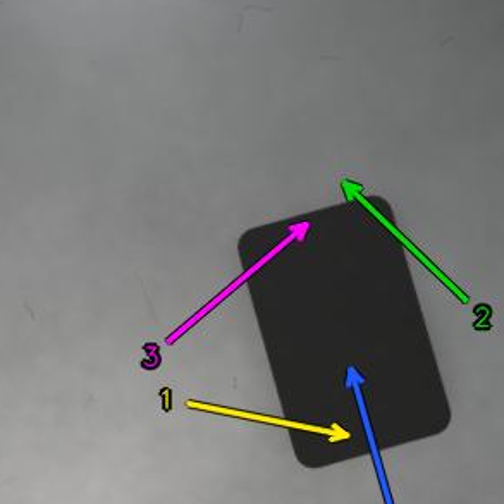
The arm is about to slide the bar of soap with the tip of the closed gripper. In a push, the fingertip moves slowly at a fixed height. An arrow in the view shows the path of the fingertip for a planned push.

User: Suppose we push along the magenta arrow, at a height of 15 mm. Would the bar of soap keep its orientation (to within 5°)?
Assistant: No.
